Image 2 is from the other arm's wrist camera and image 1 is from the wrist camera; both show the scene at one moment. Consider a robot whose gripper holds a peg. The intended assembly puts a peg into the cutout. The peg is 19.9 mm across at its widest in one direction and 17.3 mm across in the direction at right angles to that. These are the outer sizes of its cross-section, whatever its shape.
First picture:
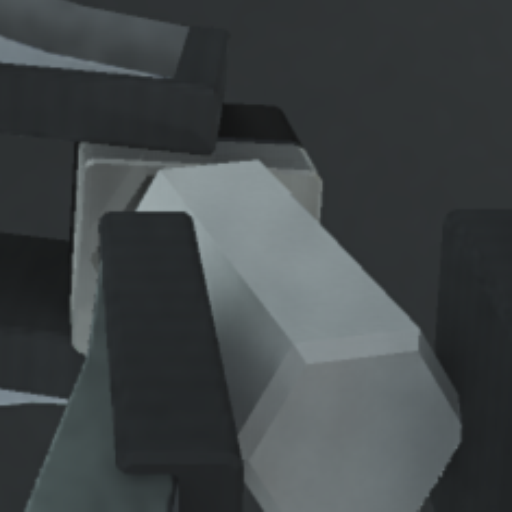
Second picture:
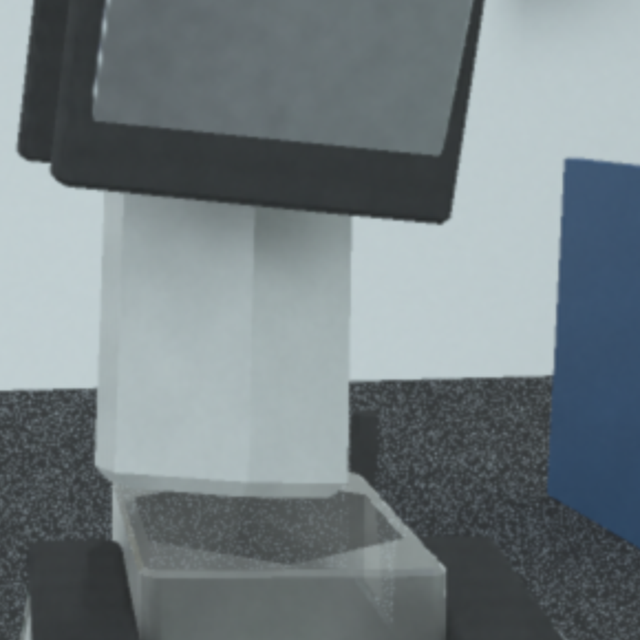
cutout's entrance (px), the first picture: (195, 265)
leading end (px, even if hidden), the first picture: (204, 241)
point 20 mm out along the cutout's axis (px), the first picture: (219, 359)
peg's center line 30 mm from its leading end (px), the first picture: (334, 415)
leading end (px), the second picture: (215, 489)
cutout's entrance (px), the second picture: (261, 516)
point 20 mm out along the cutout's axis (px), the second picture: (261, 260)
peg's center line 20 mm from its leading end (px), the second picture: (221, 233)
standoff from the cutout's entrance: 2 mm
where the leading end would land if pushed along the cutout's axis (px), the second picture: (215, 515)
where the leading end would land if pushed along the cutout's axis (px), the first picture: (201, 233)
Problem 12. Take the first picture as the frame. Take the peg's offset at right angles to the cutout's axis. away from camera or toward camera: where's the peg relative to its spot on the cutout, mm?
toward camera, 3 mm
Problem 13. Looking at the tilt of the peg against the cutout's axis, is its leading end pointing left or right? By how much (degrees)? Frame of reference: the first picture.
left, 12 deg
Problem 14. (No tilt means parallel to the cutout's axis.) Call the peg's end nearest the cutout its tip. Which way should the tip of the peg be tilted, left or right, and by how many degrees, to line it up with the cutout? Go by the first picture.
Right, 12 degrees
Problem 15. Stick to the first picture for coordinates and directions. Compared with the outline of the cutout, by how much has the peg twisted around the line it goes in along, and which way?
Anticlockwise, 4°.
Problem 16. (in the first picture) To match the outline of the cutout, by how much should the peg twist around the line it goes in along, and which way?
Clockwise, 4°.
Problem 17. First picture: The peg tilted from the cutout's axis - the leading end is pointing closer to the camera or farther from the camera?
closer
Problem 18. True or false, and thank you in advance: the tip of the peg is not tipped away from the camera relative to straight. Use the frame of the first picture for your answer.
True
